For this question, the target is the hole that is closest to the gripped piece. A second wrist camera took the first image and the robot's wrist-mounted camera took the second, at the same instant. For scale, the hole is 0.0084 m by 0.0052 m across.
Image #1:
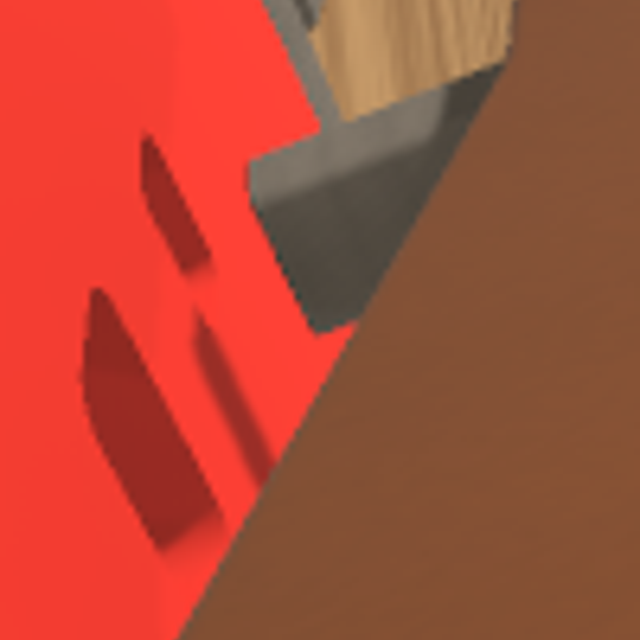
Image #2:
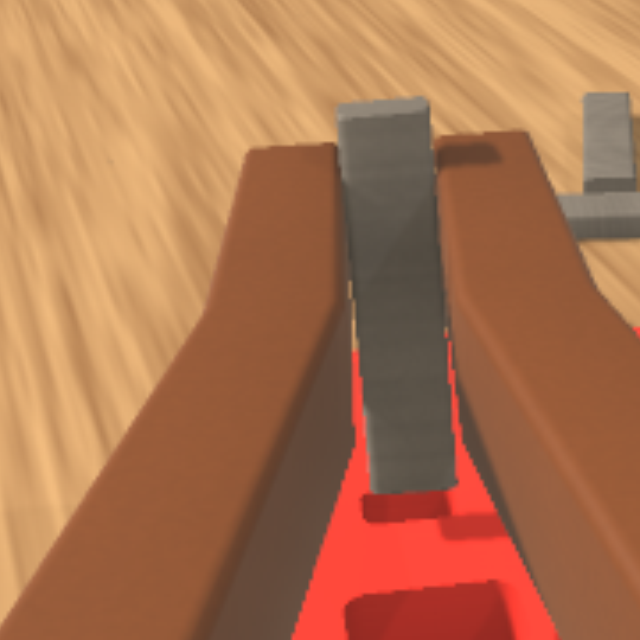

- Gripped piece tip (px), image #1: (280, 249)
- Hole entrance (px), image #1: (180, 230)
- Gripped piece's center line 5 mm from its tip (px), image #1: (391, 206)
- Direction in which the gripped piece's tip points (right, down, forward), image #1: [-0.93, 0.37, 0.04]
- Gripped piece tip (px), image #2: (413, 481)
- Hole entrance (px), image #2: (409, 504)
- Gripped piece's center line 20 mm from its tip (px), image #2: (395, 262)
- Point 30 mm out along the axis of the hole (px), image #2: (387, 192)
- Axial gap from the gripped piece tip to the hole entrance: 0.46 cm
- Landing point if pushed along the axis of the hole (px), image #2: (416, 527)
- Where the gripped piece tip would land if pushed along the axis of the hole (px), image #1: (178, 283)

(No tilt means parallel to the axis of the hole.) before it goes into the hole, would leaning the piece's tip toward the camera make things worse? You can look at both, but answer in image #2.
yes

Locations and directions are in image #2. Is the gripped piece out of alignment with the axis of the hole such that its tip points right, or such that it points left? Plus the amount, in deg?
1° right

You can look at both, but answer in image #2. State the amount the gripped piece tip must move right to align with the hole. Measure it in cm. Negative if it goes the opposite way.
-0.05

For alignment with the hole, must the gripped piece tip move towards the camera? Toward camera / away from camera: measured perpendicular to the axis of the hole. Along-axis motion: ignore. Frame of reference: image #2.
No

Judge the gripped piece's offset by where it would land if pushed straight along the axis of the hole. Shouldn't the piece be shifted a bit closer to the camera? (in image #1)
No

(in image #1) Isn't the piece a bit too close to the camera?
Yes
